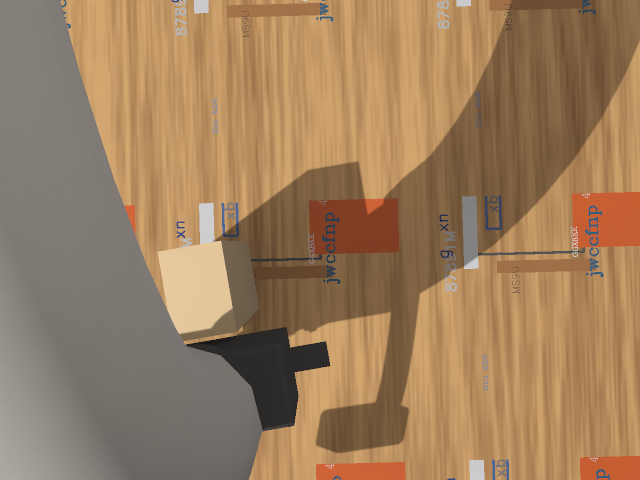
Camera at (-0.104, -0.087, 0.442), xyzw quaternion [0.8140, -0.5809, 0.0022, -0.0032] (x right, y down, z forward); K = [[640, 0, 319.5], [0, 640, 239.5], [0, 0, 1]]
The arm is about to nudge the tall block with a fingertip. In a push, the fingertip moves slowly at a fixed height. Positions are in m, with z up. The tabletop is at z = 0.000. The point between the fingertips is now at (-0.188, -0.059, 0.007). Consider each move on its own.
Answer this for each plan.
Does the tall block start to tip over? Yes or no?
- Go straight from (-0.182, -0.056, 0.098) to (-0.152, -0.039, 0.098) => Yes
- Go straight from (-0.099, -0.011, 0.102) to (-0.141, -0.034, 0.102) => Yes
